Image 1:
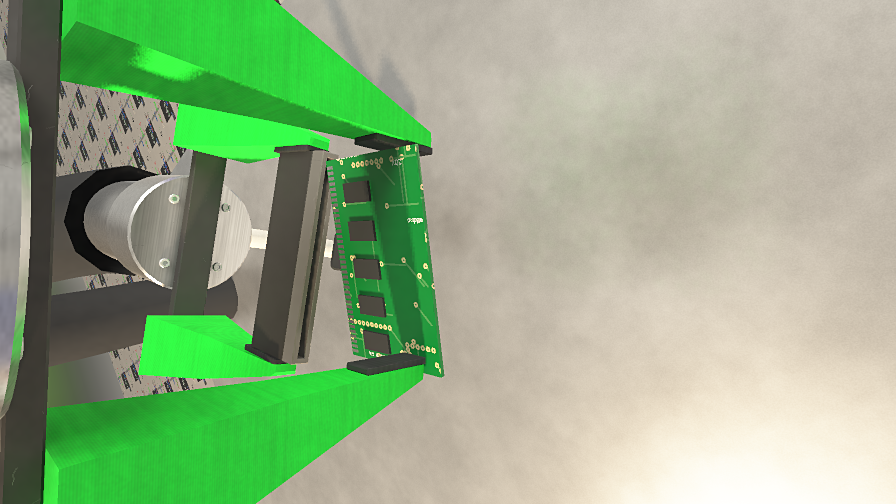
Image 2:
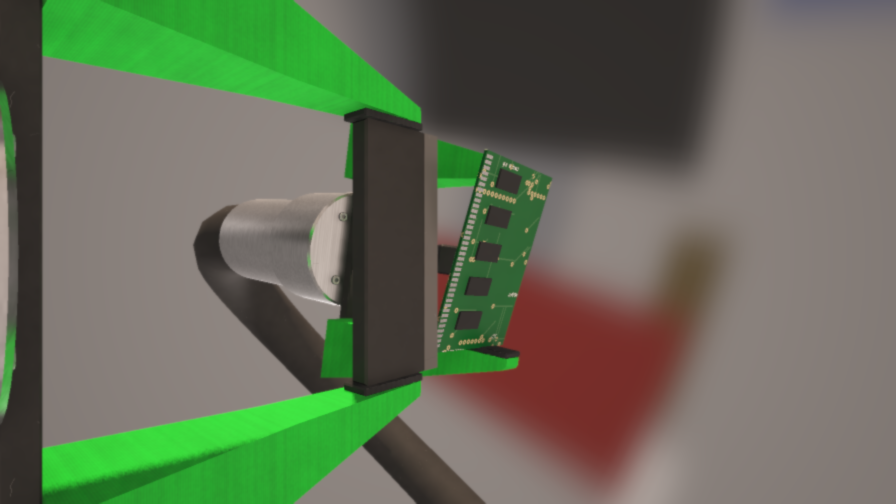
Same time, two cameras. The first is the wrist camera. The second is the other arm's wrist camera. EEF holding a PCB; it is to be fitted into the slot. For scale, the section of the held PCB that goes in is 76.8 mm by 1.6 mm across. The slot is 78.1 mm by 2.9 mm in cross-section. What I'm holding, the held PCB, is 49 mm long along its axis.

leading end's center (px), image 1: (341, 260)
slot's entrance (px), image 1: (316, 258)
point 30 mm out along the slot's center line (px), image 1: (365, 268)
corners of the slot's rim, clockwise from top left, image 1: (327, 158), (333, 160), (304, 357), (297, 357)
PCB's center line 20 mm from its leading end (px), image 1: (373, 262)
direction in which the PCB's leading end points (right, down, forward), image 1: [-0.74, -0.02, 0.67]
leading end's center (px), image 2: (456, 253)
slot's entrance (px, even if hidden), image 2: (430, 251)
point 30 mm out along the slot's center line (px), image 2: (480, 251)
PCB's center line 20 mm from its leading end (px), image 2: (488, 257)
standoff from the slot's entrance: 5 mm
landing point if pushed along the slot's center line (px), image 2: (446, 253)
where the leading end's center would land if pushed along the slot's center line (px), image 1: (333, 258)

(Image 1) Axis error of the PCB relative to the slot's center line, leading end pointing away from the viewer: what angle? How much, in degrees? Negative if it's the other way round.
2

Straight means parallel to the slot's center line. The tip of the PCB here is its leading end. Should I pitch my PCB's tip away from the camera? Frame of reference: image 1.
No.

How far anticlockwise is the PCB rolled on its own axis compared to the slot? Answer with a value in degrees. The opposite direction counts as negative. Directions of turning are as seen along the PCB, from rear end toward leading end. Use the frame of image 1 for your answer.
16

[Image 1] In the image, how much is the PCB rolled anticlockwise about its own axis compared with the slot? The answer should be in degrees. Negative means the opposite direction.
16

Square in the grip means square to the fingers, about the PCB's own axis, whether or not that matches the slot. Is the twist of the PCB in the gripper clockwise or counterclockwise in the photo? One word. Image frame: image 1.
counterclockwise

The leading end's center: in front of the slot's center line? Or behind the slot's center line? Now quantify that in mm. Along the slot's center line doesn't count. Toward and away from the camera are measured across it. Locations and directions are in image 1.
behind, 8 mm

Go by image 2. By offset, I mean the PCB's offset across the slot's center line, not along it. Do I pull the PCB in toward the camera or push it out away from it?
Push it out away from the camera, 8 mm.
